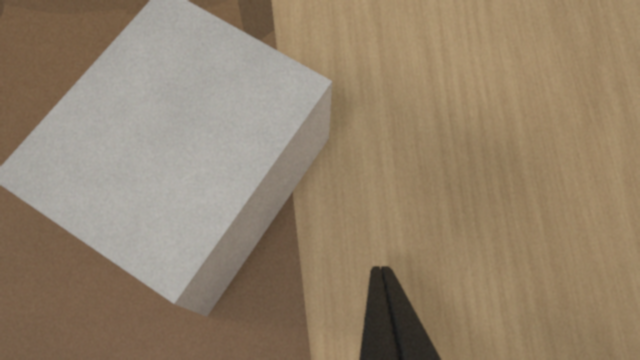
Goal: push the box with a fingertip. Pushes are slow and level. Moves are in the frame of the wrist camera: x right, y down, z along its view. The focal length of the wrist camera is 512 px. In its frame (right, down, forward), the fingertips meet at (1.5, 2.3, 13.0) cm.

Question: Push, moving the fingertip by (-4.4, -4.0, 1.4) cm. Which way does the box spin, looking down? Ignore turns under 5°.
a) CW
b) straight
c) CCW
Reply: c
